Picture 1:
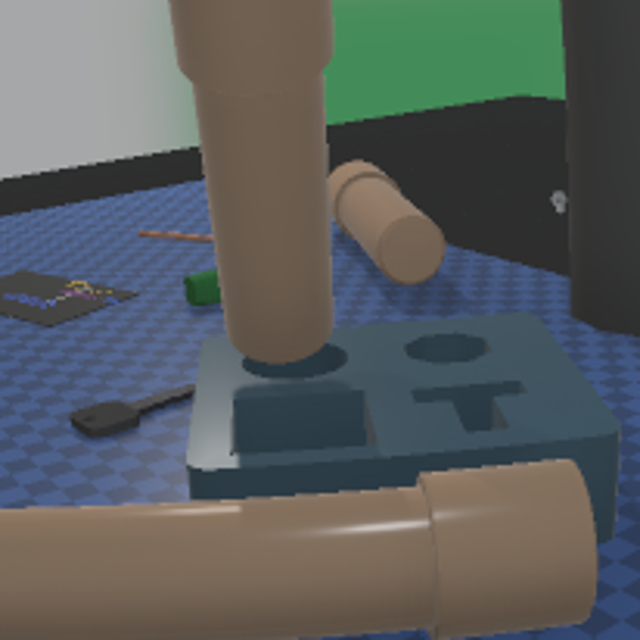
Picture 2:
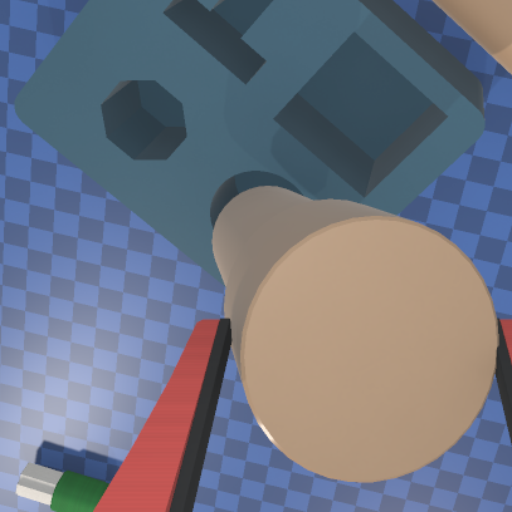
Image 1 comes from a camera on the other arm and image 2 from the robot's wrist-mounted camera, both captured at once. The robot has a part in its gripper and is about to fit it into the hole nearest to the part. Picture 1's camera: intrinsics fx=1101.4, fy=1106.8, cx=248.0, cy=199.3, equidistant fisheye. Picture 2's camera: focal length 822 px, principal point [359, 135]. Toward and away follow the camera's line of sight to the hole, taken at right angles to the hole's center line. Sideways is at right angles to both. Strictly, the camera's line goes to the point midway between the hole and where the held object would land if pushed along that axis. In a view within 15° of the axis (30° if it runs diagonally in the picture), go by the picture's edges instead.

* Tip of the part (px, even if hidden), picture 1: [280, 326]
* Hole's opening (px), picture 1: [295, 359]
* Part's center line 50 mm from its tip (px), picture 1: [268, 194]
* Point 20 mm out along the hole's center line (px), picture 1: [290, 294]
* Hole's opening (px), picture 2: [260, 218]
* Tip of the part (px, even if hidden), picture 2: [266, 239]
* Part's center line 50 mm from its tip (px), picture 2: [292, 265]
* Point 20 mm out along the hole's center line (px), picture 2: [244, 250]
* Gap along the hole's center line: 11.3 mm
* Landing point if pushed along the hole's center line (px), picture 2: [275, 221]
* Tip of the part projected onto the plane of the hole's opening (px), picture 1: [282, 363]
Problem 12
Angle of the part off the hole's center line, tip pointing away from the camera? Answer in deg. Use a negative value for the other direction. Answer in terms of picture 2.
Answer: 28
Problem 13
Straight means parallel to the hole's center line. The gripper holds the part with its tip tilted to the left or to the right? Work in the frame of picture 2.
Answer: The tip is tilted to the left.
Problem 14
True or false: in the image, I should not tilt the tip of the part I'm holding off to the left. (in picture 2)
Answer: True
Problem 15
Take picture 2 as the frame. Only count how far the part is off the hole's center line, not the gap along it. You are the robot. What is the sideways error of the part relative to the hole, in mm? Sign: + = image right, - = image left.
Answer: +4.2 mm
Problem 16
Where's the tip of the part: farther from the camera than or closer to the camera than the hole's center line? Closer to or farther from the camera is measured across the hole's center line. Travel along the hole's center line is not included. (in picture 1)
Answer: Closer
